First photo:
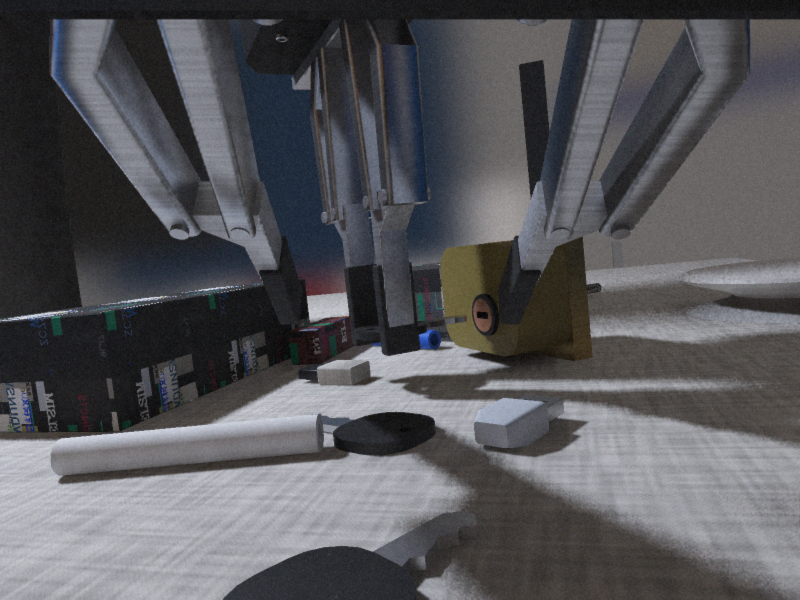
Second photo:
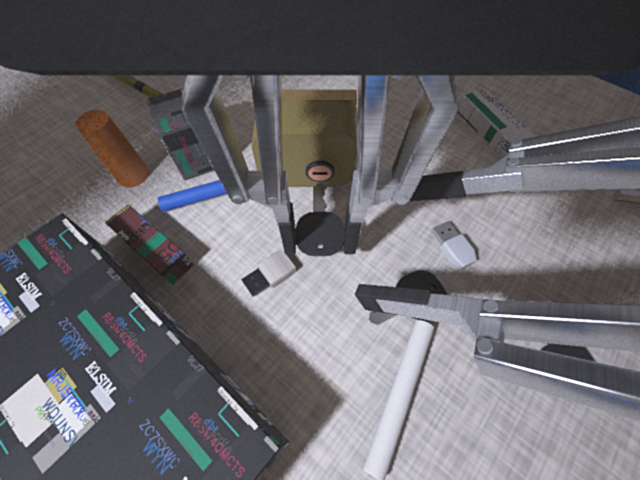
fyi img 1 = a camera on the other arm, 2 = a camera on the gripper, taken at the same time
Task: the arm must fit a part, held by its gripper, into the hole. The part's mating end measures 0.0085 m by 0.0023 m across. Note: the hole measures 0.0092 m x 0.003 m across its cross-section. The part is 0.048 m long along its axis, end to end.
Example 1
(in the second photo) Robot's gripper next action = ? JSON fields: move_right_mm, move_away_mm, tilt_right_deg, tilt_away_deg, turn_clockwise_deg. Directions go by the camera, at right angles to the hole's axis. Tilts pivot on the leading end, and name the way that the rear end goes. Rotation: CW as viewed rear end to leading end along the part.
{"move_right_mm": 0.0, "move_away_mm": 0.0, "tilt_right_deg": 0, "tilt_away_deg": 0, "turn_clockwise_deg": 0}

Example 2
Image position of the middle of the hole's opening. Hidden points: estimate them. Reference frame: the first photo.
[482, 315]

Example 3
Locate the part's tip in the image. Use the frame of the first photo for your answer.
[465, 317]

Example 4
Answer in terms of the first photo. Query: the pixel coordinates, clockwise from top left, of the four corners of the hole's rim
[476, 311], [487, 312], [488, 319], [477, 318]

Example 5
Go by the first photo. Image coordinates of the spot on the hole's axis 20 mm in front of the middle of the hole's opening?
[441, 322]

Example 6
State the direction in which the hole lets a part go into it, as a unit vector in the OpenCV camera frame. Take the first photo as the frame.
[0.91, -0.13, 0.39]

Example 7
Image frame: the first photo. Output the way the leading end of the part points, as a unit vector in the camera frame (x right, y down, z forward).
[0.91, -0.13, 0.39]

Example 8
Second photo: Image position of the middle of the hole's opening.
[319, 173]

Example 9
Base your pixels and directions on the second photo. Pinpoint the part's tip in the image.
[319, 184]

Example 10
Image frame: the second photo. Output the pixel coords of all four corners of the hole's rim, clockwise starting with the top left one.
[312, 171], [327, 171], [327, 174], [312, 174]

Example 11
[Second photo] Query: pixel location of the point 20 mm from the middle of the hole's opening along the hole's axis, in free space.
[319, 199]

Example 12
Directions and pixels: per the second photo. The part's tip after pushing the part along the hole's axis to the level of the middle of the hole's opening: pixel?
[320, 173]

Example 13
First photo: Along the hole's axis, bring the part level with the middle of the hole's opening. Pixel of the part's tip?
[482, 315]
